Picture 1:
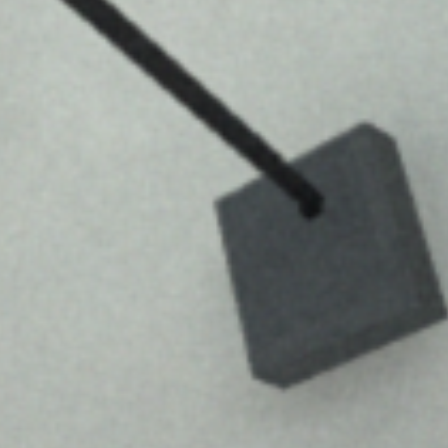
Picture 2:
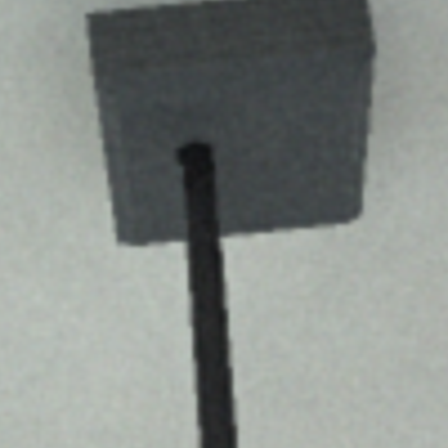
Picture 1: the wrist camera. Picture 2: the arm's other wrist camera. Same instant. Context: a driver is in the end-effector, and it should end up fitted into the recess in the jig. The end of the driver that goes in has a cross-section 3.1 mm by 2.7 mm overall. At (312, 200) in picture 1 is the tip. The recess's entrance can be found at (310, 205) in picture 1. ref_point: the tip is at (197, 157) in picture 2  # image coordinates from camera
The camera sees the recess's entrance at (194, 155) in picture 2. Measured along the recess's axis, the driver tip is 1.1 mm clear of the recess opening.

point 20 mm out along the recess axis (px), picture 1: (206, 153)
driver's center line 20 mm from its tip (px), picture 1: (230, 128)
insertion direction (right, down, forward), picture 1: [0.72, 0.37, 0.59]
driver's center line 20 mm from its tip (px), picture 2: (210, 336)
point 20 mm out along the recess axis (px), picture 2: (220, 354)
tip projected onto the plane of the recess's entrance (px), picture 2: (196, 147)
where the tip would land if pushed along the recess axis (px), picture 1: (317, 203)
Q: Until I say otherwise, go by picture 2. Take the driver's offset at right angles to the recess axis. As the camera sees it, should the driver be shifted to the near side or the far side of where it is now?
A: the far side
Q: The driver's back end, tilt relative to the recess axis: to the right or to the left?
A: left
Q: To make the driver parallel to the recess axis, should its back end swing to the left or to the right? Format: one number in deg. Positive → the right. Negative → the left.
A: 2
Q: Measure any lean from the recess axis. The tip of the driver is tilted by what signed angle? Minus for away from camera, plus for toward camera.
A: -9°
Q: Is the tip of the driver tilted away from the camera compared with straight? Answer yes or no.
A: yes
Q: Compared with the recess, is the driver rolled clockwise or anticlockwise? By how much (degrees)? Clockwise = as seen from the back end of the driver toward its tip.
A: Can't tell exactly from this view: somewhere between 31 degrees clockwise and 10 degrees anticlockwise. I'd look again from closer, or from another side.
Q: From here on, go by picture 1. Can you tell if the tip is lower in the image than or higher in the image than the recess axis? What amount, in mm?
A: higher, 1 mm
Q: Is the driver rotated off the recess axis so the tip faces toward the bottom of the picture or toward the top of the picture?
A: down
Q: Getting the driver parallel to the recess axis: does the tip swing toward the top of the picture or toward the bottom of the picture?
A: up
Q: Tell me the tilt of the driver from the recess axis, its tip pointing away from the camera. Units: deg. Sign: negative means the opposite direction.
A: 4
